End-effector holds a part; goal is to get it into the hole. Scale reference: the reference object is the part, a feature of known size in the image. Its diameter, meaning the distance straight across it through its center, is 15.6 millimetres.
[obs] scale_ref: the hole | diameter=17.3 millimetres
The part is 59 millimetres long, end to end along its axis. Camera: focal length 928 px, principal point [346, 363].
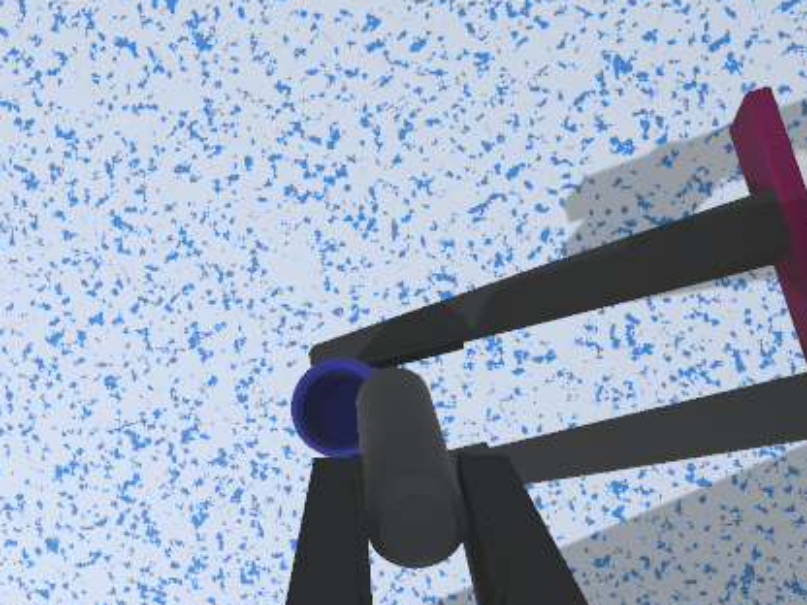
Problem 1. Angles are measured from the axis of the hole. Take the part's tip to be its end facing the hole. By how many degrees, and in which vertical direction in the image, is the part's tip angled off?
27° up
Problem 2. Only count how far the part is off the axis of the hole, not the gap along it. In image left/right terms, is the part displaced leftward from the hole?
No
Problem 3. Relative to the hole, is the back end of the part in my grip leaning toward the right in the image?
Yes
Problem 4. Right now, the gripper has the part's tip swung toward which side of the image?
Left
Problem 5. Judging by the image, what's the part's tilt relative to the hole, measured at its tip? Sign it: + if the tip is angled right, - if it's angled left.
-12°
